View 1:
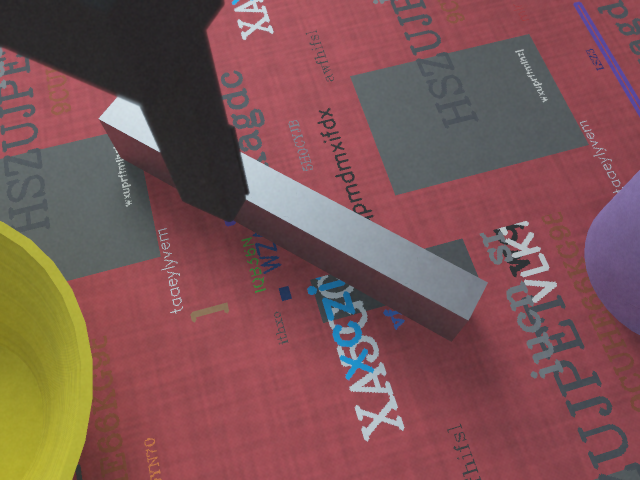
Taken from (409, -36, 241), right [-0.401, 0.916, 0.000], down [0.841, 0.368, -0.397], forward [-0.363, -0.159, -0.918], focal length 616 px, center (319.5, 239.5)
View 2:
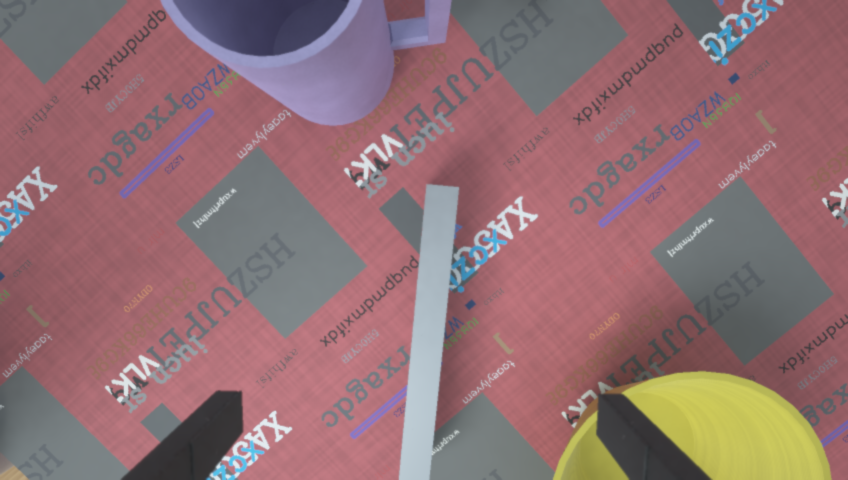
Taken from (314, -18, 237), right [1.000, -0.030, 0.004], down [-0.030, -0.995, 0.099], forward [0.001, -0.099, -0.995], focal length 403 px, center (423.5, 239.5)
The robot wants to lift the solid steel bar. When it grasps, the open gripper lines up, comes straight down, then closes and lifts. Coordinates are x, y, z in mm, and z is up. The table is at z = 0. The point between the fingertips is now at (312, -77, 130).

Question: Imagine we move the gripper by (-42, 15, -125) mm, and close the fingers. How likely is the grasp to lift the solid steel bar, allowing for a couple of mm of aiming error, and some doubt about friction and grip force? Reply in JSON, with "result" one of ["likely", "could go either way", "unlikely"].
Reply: {"result": "unlikely"}

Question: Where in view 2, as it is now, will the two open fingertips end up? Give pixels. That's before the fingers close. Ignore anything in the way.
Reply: (263, 277) and (432, 278)
